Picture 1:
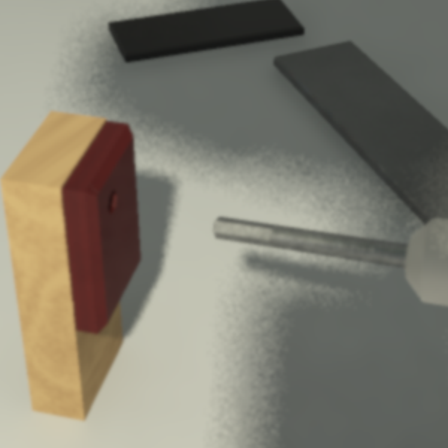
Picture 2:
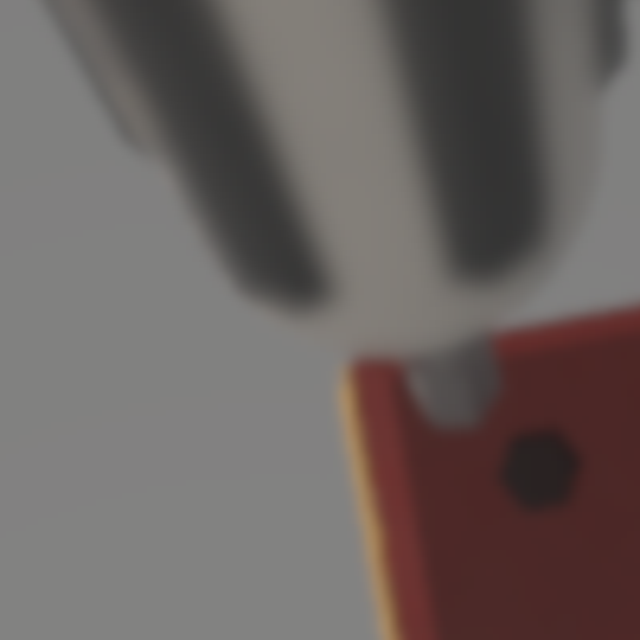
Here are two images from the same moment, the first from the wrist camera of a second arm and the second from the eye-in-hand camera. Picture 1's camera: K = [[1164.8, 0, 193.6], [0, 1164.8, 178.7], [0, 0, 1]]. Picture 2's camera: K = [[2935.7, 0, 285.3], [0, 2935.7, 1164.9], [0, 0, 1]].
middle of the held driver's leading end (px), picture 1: [216, 227]
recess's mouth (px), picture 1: [112, 202]
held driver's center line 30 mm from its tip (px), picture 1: [396, 254]
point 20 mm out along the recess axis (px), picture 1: [224, 219]
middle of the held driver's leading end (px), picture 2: [457, 387]
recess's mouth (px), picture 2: [541, 470]
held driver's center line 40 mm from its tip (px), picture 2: [375, 91]
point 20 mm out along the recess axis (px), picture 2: [581, 411]
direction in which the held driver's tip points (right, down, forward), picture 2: [0.12, -0.05, 0.99]
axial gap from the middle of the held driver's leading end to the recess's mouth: 20 mm
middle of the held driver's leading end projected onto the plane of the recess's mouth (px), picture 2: [433, 449]
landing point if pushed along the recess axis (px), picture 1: [101, 209]
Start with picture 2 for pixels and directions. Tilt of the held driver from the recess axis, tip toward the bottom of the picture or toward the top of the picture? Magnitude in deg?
down, 3.6°
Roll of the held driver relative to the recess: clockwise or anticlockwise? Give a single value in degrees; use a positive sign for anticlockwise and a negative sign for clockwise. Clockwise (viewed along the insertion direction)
-11.2
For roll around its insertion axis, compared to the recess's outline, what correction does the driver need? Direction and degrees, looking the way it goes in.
Counterclockwise 11.2°
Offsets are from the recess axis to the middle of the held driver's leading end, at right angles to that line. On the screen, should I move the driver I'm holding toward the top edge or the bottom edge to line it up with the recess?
bottom
